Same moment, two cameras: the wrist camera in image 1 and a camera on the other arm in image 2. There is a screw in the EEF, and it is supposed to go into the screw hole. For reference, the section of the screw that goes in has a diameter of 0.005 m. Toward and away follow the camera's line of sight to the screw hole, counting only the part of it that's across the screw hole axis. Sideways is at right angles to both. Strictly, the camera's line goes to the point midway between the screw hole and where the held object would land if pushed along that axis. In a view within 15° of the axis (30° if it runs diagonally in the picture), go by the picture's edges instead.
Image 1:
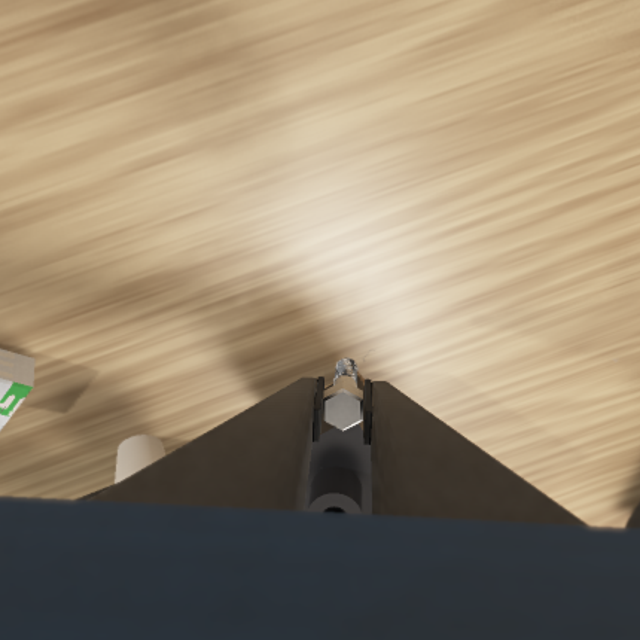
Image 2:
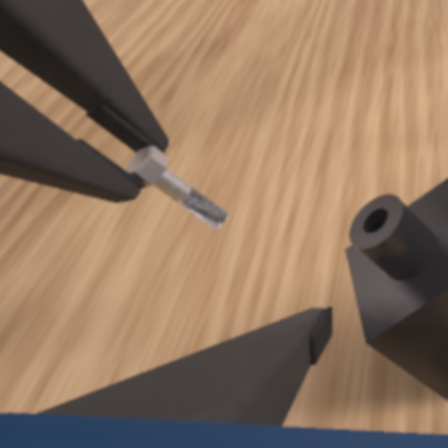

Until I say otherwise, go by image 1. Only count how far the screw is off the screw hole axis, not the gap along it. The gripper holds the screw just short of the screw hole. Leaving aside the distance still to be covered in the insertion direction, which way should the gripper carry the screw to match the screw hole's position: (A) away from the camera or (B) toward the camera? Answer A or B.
A
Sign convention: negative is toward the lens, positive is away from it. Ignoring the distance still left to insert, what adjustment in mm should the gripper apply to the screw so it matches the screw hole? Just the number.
43.4
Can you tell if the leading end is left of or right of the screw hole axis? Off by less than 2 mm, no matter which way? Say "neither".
neither
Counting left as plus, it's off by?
-0.6 mm
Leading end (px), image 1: (346, 367)
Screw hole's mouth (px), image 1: (334, 517)
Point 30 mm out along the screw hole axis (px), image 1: (328, 597)
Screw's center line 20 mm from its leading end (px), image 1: (343, 403)
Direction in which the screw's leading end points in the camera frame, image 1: [0.04, -0.26, 0.96]
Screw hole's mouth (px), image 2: (375, 220)
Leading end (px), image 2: (220, 220)
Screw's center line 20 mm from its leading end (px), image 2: (150, 170)
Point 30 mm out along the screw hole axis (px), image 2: (275, 126)
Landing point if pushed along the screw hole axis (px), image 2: (244, 237)
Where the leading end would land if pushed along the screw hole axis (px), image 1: (347, 355)
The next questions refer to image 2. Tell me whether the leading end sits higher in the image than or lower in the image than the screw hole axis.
Lower
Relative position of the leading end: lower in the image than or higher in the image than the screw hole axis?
Lower
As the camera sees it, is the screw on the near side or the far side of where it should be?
the far side
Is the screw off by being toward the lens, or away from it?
Away from the lens, 37.6 mm.
